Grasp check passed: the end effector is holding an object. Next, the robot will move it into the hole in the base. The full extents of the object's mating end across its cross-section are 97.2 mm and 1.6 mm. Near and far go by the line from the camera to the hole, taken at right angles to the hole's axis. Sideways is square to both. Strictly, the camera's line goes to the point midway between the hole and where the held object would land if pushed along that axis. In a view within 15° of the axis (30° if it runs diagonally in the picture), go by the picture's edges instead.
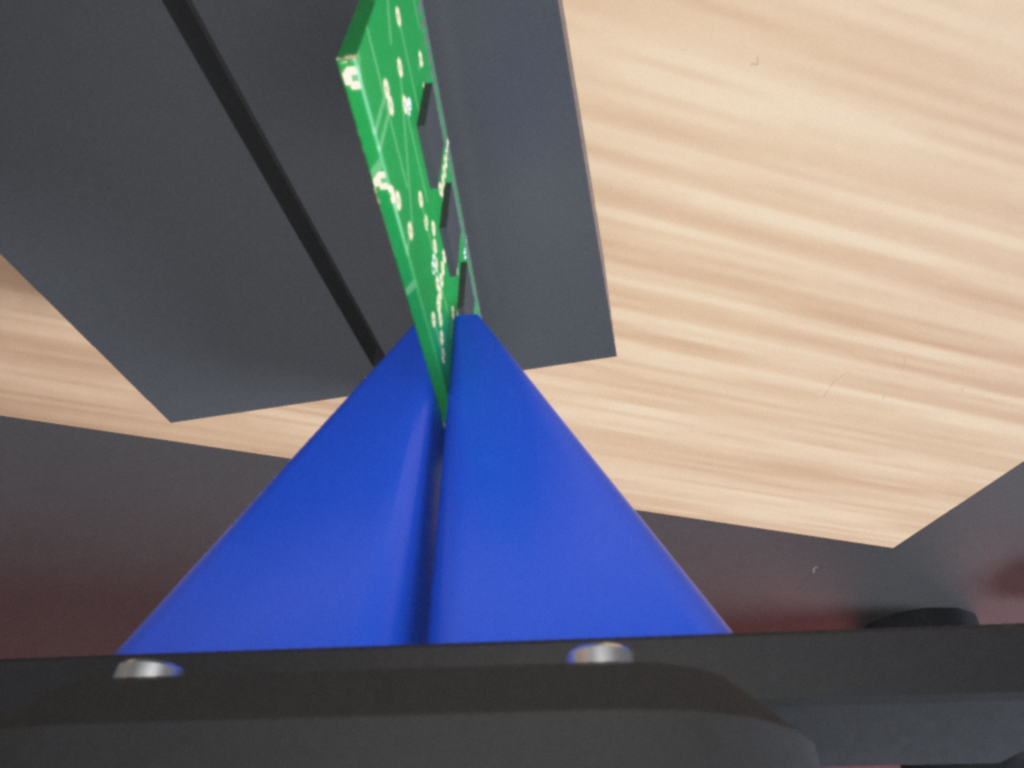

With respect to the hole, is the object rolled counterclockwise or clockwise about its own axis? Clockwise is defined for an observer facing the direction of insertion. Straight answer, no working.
clockwise
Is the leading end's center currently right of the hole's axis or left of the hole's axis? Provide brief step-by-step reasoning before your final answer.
Leading end at (464,249), hole at (266,161)
Gap along the axis ≈ 4.7 mm
Pushed straight in, it lands at (465,232)
Its miss has a component of 210.0 px right
Scale that way ≈ 6.24 px/mm
Offset = 210.0 / 6.24 = 33.7 mm
=> right
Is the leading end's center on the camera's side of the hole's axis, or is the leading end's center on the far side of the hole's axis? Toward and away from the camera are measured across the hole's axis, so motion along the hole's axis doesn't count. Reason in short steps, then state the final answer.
Leading end at (464,249), hole at (266,161)
Gap along the axis ≈ 4.7 mm
Pushed straight in, it lands at (465,232)
Its miss has a component of 11.5 px away from the camera
Scale that way ≈ 4.97 px/mm
Offset = 11.5 / 4.97 = 2.3 mm
=> far side
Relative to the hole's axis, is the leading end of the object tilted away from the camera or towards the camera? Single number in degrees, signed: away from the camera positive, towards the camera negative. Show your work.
If it were straight, the object would be seen about 38° from end-on
It's seen about 38° from end-on
Its tail end leans 38 - 38 = 0°
=> 0
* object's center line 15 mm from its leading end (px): (459,310)
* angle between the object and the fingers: 0°
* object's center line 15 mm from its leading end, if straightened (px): (459,310)
